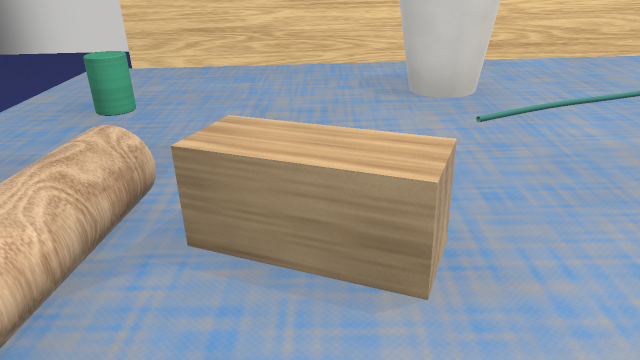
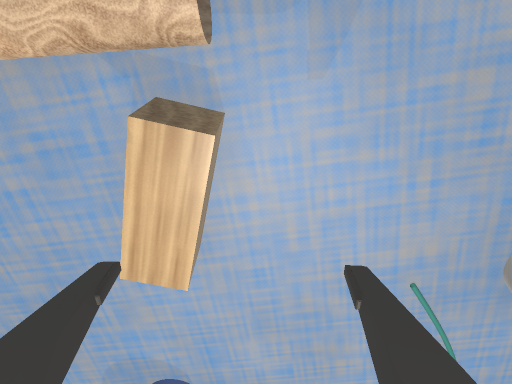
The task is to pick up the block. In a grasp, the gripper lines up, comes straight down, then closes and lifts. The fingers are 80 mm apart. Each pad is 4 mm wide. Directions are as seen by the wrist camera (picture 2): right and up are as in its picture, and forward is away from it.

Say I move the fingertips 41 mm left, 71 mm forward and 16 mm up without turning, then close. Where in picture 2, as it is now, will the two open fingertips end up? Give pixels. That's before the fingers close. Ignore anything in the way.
[100, 210] and [239, 212]

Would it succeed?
Yes.

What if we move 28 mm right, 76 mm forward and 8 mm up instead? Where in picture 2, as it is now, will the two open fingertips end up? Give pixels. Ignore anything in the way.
[221, 223] and [357, 225]

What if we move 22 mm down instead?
[121, 326] and [344, 330]

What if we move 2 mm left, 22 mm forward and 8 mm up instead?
[138, 233] and [326, 236]

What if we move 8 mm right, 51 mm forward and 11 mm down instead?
[177, 264] and [333, 266]
